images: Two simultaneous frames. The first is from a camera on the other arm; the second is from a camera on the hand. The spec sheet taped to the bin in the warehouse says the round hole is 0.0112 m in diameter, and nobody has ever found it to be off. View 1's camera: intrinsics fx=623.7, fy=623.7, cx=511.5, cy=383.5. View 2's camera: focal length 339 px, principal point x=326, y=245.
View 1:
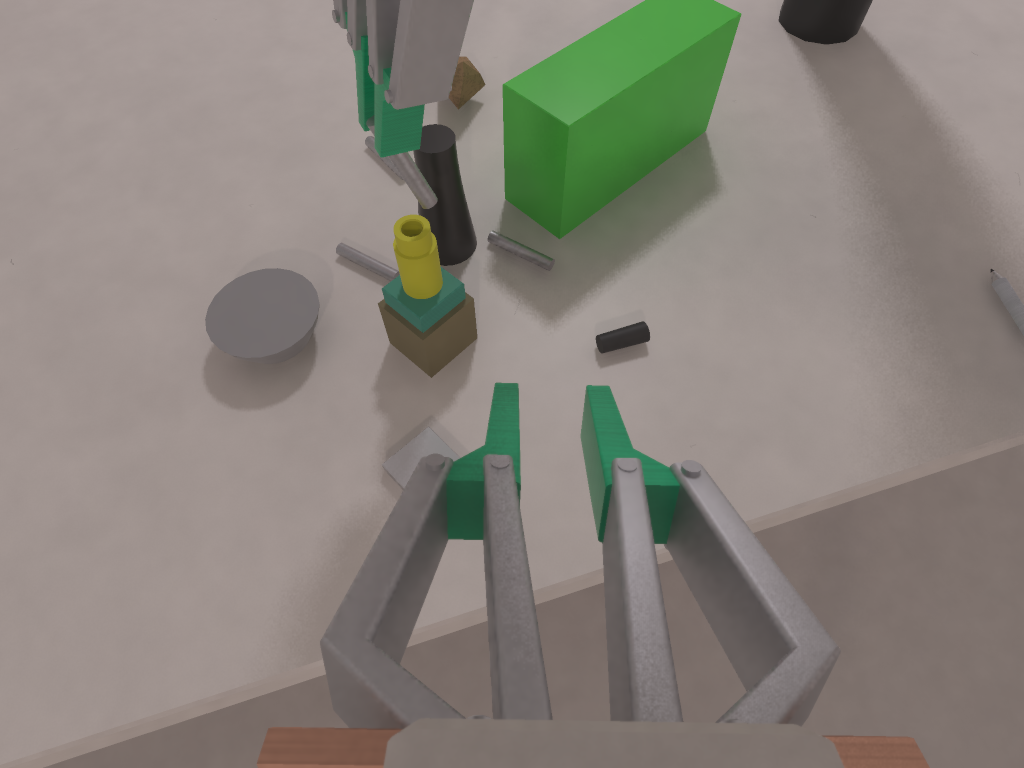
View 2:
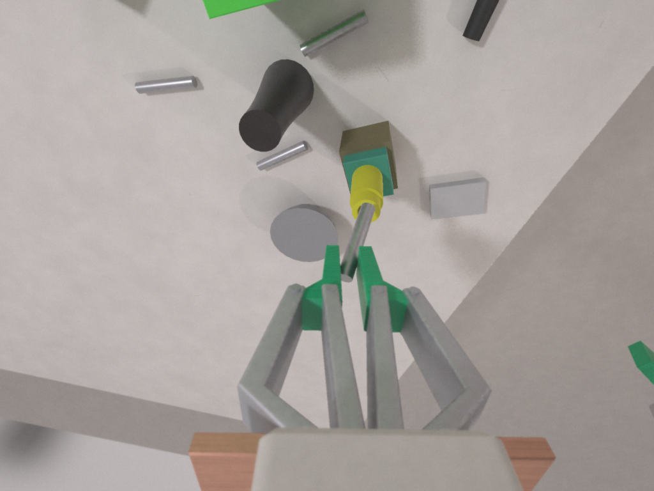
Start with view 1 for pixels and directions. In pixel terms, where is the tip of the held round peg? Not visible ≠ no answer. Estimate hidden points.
x=429, y=202
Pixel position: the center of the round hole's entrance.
x=411, y=227
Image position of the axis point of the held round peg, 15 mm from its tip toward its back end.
x=414, y=179
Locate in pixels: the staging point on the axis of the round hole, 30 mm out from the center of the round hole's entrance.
x=402, y=181
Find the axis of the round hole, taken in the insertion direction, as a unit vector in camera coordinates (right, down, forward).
[0.01, 0.51, 0.86]
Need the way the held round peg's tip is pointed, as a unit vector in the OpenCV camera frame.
[0.37, 0.50, 0.78]
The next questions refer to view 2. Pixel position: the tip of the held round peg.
x=368, y=207
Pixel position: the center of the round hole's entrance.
x=366, y=211
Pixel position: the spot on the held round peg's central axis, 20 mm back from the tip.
x=359, y=233
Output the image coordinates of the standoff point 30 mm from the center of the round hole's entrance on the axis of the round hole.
x=365, y=241
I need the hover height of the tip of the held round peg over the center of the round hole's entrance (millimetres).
11.7
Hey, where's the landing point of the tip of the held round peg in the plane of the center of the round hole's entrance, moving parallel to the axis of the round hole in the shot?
x=368, y=197
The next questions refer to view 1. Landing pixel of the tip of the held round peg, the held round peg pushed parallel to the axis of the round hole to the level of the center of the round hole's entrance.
x=432, y=219
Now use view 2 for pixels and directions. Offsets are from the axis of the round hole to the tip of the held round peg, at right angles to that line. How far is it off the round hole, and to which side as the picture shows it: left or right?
1.3 mm to the right
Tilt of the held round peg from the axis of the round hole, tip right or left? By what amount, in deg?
13.2° right
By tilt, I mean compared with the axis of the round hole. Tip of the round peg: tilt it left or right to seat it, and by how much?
Left by 13.2°
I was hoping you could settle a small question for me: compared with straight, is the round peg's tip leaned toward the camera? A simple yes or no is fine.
Yes
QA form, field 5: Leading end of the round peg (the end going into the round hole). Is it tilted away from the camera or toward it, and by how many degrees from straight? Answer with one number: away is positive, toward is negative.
-17.2°
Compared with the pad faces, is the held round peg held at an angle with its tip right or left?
Right
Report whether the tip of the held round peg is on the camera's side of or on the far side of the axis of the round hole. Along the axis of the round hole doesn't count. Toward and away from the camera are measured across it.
Camera's side
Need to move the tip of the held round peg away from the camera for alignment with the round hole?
Yes
